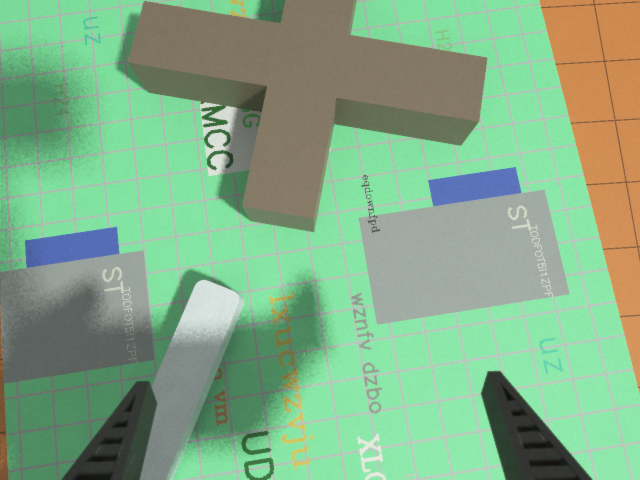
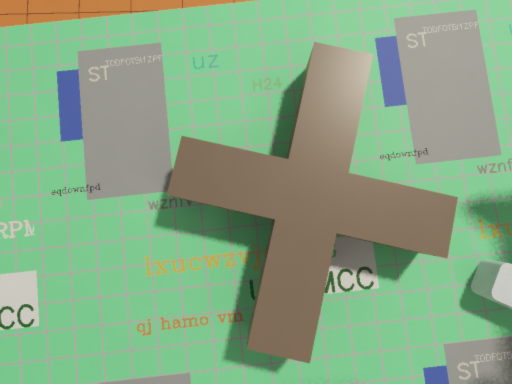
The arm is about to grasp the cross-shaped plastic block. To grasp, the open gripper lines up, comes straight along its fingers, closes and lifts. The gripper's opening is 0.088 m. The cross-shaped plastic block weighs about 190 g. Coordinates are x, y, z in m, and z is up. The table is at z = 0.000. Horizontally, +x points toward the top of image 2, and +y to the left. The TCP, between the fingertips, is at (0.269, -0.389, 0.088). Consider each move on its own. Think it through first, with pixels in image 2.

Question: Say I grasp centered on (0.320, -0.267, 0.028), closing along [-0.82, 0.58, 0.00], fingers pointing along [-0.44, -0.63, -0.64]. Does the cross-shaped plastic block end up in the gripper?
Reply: Open fingertips: (271, 166) and (373, 22)
Their height above the table: 0.028 m
Way in: a finger hits the cross-shaped plastic block at (255, 161).
Answer: No.

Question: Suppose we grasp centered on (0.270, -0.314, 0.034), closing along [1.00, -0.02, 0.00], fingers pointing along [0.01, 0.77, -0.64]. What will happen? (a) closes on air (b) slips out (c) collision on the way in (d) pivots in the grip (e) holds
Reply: Open fingertips: (434, 294) and (428, 100)
Their height above the table: 0.034 m
Way in: clear.
Between the pads: nothing. They close 0.003 m to the side of it.
Answer: a

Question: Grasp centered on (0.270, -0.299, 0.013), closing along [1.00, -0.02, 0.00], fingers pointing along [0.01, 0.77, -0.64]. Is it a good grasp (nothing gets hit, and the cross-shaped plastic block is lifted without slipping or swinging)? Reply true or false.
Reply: Open fingertips: (383, 284) and (381, 114)
Their height above the table: 0.013 m
Way in: clear.
The fingers overlap it by 0.029 m from their tips.
Width at the pads: 0.032 m
Once gripped, the pads press on it head-on.
Weight: about 190 g
Center of mass: (307, 198)
The pads can hold that.
Answer: true
